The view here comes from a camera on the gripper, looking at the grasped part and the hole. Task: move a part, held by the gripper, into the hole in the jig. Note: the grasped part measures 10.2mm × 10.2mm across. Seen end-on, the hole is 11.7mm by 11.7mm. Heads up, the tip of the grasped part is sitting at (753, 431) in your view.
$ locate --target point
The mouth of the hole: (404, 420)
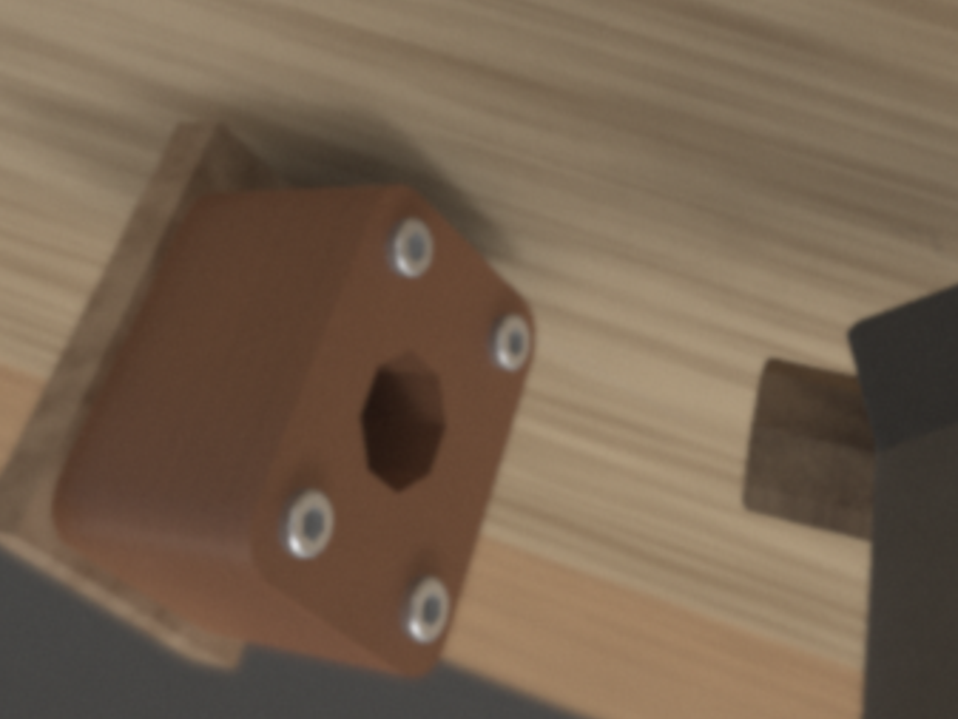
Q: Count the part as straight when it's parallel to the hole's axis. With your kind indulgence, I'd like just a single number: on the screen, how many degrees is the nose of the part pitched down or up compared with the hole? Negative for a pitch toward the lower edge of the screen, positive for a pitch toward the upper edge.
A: +8.7°
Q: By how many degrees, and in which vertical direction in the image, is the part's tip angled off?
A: 8.7° up
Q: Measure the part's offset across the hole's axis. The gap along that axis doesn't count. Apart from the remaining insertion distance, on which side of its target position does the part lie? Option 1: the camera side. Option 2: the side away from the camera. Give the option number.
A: 1
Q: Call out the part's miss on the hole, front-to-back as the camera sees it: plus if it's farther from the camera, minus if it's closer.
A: -7.2 mm
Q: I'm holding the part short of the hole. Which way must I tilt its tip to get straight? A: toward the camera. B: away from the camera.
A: B
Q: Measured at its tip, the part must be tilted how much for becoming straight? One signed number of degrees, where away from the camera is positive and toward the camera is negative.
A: +24.3°
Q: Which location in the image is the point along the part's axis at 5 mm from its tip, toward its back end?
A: (823, 447)
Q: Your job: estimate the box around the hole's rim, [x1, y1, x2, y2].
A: [360, 352, 445, 490]
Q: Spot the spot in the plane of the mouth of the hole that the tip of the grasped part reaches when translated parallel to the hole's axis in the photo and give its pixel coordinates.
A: (353, 401)
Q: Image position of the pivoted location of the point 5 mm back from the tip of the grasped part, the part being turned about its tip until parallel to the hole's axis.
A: (816, 435)
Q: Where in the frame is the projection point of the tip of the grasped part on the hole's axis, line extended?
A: (798, 453)
